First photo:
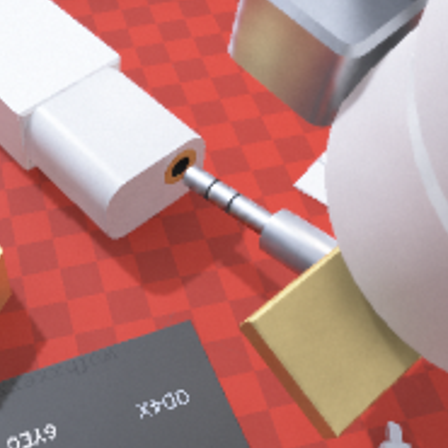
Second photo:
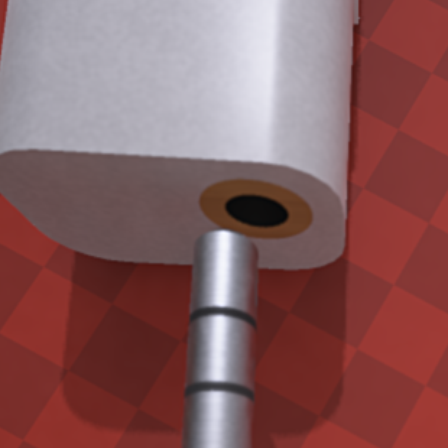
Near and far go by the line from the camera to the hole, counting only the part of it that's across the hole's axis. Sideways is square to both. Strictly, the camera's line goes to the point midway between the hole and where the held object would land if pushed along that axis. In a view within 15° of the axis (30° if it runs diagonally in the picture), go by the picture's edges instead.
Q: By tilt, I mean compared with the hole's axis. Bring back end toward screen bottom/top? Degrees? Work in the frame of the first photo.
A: Toward screen bottom, 6°
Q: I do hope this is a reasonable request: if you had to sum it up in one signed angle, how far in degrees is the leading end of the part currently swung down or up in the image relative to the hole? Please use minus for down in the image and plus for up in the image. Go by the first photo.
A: -6°
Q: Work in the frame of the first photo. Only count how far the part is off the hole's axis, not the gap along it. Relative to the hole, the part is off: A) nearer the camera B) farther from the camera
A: A
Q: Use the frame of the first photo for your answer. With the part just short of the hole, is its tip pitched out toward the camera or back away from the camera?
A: Back away from the camera
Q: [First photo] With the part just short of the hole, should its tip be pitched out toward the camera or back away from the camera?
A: Out toward the camera
